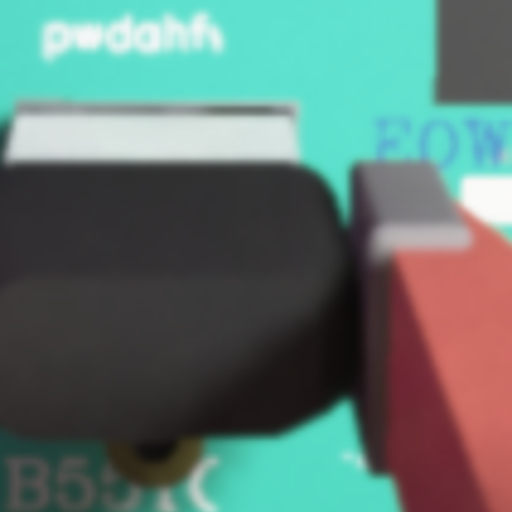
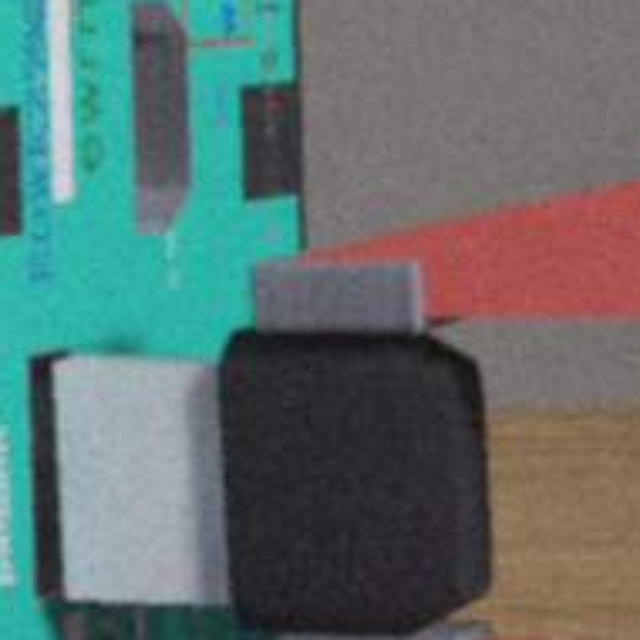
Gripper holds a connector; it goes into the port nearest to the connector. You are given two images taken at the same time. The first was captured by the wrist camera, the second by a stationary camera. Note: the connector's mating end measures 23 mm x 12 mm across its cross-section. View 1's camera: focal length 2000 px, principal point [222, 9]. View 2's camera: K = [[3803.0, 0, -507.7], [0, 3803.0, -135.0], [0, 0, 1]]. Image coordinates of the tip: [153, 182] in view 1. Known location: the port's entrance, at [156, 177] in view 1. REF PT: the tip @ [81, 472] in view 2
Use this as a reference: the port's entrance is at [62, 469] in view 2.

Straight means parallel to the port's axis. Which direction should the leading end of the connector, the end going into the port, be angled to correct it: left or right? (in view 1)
right

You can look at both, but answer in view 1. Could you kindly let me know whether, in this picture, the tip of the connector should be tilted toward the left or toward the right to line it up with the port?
The tip should be tilted toward the right.

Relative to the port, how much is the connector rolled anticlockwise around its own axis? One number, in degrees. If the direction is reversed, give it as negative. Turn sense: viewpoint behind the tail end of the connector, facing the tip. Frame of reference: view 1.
0

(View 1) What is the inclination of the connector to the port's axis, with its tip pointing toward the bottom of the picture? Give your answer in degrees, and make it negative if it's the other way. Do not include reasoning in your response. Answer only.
-6
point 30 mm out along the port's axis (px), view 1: [144, 259]
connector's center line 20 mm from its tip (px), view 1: [152, 262]
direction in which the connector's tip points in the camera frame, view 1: [-0.03, -0.22, 0.98]
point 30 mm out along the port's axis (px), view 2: [345, 488]
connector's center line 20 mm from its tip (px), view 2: [276, 476]
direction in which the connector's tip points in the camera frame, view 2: [-0.86, 0.06, 0.51]
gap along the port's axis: 2.1 mm
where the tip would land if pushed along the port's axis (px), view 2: [62, 471]
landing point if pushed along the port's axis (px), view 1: [153, 177]
